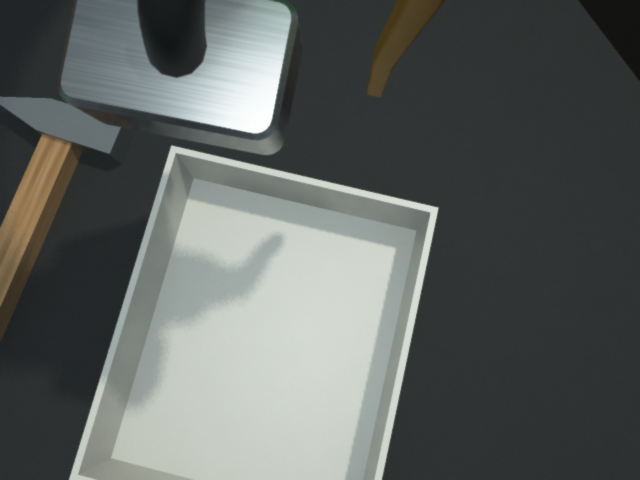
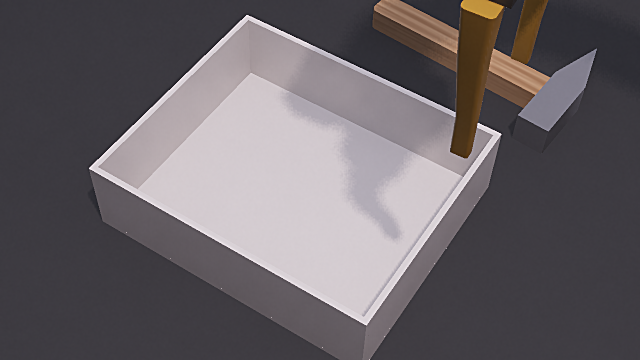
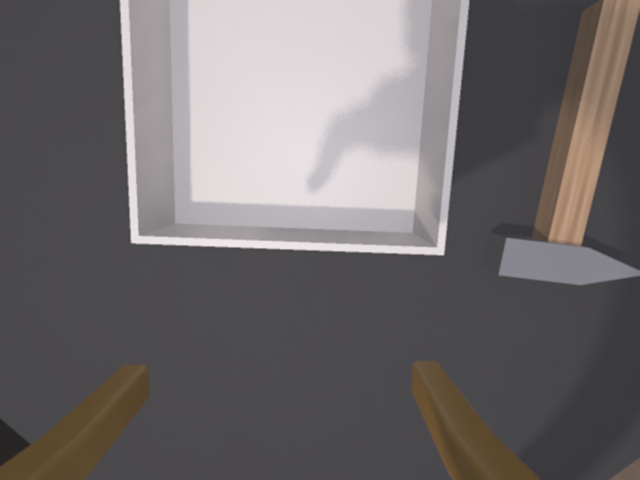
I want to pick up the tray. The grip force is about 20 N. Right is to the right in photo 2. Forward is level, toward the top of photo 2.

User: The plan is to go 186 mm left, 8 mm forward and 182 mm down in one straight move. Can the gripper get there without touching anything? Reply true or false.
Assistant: false
